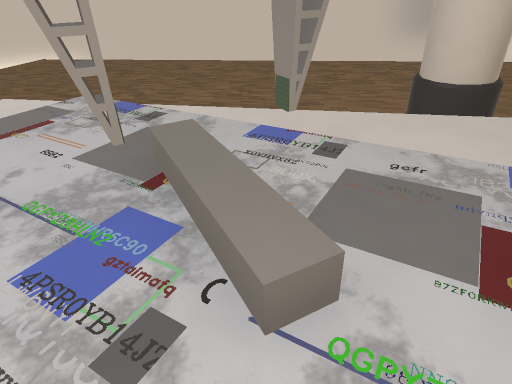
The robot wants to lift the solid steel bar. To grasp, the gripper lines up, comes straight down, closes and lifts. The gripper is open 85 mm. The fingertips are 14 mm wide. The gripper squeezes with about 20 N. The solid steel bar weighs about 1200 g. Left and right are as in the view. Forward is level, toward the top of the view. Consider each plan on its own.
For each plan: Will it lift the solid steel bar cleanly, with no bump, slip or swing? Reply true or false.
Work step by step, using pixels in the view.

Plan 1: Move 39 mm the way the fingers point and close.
Open fingertips: (140, 208) and (281, 170)
Their height above the table: 13 mm
Way in: clear.
The fingers overlap it by 13 mm from their tips.
Width at the pads: 33 mm
Once gripped, the pads press on it head-on.
Weight: about 1200 g
Center of mass: (215, 188), 1 mm horizontally from the middle of where it's gripped
The pads can hold that.
Answer: true

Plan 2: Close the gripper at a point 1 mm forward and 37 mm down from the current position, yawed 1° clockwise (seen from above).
Open fingertips: (140, 204) and (281, 168)
Their height above the table: 15 mm
Way in: clear.
The fingers overlap it by 11 mm from their tips.
Width at the pads: 34 mm
Once gripped, the pads press on it head-on.
Weight: about 1200 g
Center of mass: (215, 188), 0 mm horizontally from the middle of where it's gripped
The pads can hold that.
Answer: true

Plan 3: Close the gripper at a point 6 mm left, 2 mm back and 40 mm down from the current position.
Open fingertips: (129, 213) and (272, 175)
Their height above the table: 12 mm
Way in: clear.
The fingers overlap it by 14 mm from their tips.
Width at the pads: 33 mm
Once gripped, the pads press on it head-on.
Weight: about 1200 g
Center of mass: (215, 188), 0 mm horizontally from the middle of where it's gripped
The pads can hold that.
Answer: true
